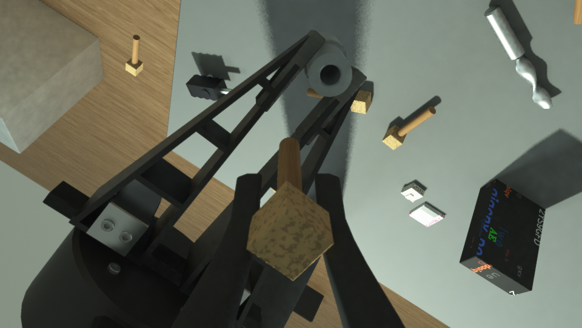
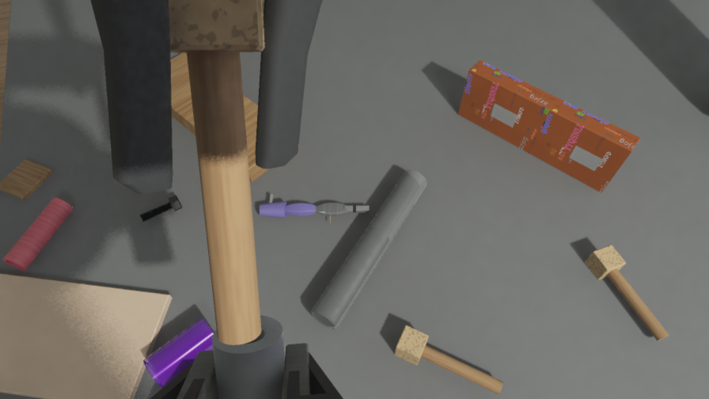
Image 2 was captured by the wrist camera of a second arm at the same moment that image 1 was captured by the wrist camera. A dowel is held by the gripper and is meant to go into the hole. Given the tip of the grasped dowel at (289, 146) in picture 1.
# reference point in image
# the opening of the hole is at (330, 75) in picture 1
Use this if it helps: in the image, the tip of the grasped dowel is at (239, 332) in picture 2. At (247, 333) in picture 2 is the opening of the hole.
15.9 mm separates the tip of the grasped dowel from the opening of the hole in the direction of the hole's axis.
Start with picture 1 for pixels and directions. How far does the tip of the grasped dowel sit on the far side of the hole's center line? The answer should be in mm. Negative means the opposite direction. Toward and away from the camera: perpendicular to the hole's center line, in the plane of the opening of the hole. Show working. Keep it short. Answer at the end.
Picture 1: tip at (289, 146), hole at (330, 75)
Picture 2: tip at (239, 332), hole at (247, 333)
Let g be the gap along the axis, d the offset away from picture 1's camera, and s the offset to the right in picture 1
s ≈ -18.2 mm
In picture 1 it looks 17.0 mm out along the axis: 0.24 g + 0.94 d + 0.23 s = 17.0
In picture 2 it looks 0.3 mm out along the axis: 0.86 g - 0.38 d + 0.34 s = 0.3
Solving: g = 15.7 mm, d = 18.5 mm
Final answer: 18.5
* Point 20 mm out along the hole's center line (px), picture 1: (336, 89)
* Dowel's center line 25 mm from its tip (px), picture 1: (289, 179)
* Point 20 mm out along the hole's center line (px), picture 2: (240, 251)
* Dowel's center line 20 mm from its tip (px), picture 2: (229, 218)
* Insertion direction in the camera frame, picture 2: [0.01, 0.96, 0.28]
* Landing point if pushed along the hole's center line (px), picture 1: (289, 131)

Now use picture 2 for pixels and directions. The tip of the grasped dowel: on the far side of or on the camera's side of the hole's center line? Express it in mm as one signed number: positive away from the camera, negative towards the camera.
-25.9

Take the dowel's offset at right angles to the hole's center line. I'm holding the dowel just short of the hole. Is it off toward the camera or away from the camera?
It's off toward the camera.

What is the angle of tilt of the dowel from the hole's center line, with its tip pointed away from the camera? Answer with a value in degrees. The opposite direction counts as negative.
0
